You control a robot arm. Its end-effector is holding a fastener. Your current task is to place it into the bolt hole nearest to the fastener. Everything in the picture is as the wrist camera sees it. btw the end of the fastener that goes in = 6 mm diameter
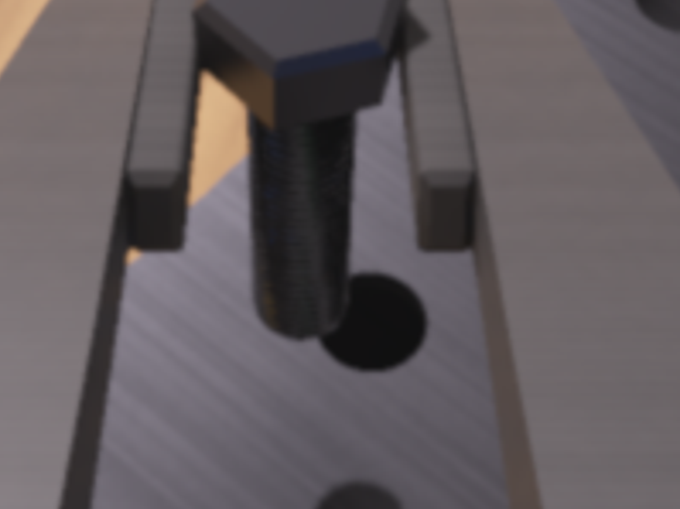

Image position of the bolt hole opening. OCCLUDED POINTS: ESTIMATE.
[370, 321]
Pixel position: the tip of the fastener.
[300, 299]
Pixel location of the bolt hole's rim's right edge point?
[428, 323]
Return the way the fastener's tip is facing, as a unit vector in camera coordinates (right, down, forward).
[0.00, 0.55, 0.83]
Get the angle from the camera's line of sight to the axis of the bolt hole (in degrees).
29 degrees
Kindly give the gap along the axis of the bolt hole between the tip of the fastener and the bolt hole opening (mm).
8.3 mm
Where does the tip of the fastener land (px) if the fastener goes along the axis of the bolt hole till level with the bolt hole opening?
[300, 361]
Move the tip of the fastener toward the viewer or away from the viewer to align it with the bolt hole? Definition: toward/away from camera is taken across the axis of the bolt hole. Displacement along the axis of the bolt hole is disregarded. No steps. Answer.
away
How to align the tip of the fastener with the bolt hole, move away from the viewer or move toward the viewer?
away
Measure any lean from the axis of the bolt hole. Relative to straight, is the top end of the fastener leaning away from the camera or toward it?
It leans 2 degrees toward the camera.
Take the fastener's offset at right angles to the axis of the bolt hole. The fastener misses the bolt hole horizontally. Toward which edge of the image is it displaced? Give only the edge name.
left
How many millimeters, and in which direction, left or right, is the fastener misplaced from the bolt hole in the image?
4.6 mm, left
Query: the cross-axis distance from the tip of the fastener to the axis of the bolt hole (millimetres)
5.5 mm
